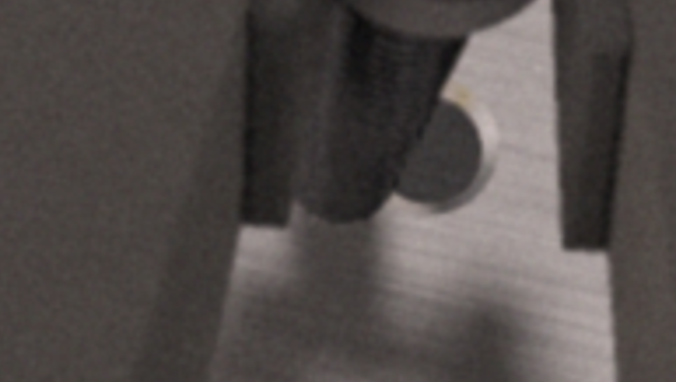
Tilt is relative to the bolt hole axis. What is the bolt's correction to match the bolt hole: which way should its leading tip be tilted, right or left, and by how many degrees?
Right, 4 degrees
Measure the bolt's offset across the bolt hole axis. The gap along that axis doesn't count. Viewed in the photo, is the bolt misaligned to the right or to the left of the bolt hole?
Left
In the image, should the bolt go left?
No
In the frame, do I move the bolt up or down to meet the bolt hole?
up
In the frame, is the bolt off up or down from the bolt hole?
down
